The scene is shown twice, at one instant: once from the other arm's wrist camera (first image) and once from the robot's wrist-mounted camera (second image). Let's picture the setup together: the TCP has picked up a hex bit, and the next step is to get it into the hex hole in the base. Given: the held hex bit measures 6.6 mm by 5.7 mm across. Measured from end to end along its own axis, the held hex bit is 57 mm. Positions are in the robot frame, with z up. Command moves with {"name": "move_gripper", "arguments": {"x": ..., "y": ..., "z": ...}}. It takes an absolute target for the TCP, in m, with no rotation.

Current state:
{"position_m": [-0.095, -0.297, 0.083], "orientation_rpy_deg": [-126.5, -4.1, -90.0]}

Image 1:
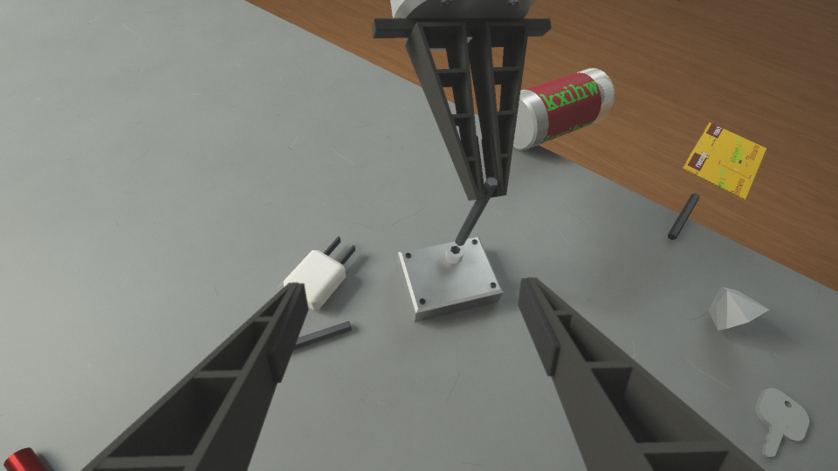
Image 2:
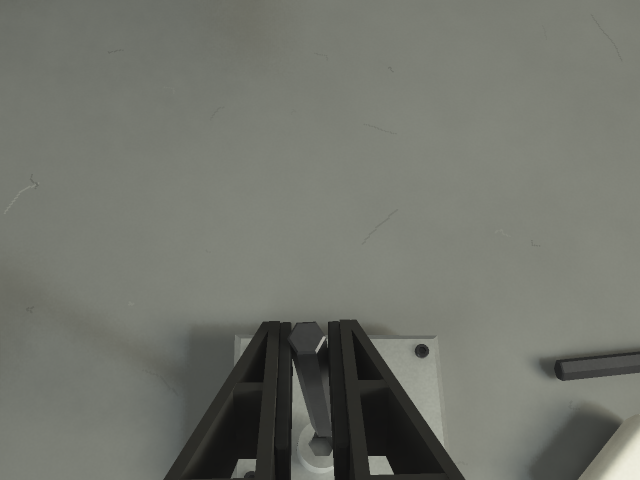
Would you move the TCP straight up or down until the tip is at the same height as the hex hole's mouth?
{"name": "move_gripper", "arguments": {"x": -0.095, "y": -0.297, "z": 0.071}}
